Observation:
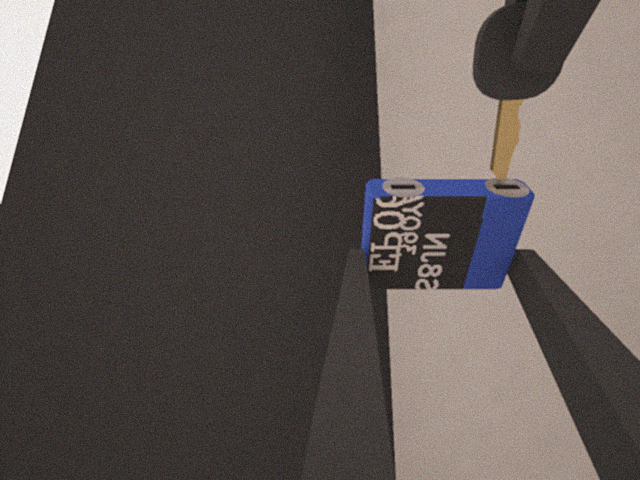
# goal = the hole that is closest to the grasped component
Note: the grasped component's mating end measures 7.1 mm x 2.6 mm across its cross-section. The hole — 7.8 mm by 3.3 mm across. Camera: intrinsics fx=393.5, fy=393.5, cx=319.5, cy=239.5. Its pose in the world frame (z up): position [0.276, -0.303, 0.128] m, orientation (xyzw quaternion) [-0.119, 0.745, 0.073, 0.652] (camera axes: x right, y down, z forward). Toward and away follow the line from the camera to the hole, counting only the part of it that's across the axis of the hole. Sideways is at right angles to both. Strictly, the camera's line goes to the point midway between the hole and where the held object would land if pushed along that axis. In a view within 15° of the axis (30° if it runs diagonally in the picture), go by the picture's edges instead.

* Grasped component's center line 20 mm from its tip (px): [510, 114]
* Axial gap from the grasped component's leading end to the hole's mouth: 0.7 mm
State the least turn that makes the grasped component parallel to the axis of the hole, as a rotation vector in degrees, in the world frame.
[2, -2, -10]
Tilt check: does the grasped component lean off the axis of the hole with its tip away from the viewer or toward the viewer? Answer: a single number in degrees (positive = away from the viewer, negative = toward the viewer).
-7
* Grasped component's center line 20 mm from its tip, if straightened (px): [519, 117]
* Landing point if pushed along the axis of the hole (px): [500, 180]
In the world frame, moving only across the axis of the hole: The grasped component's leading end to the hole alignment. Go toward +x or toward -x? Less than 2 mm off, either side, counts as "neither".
-x
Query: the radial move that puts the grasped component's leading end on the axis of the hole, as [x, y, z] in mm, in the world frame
[-4.4, 1.6, 0.1]
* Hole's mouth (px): [506, 187]
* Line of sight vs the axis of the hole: 65°
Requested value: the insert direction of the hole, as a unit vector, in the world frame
[0.34, 0.93, -0.12]
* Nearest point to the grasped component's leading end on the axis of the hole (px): [507, 185]
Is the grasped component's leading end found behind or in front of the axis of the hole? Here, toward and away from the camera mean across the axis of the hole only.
Behind
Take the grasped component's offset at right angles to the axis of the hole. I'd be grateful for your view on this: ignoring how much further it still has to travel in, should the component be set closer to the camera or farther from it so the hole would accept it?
closer
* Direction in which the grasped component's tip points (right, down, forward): [0.06, 0.89, 0.44]
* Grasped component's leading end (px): [500, 178]
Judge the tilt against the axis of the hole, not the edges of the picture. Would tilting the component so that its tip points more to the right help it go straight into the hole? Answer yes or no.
no
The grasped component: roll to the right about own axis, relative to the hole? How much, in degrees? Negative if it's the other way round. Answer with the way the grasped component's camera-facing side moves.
3
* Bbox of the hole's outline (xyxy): [492, 184, 521, 189]
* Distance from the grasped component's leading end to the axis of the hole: 4.7 mm
